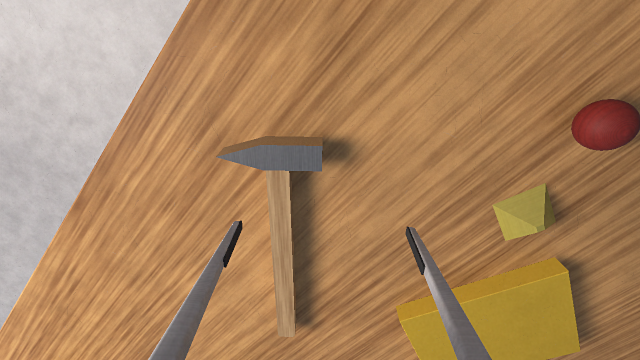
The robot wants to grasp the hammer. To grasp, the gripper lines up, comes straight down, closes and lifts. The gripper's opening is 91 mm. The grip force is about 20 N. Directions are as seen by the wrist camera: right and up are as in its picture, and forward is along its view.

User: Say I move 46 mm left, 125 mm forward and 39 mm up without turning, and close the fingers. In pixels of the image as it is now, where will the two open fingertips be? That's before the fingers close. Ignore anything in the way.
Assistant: (228, 165) and (321, 169)

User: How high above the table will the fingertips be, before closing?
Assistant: 6 mm

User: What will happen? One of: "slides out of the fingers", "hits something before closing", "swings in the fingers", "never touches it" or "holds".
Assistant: holds
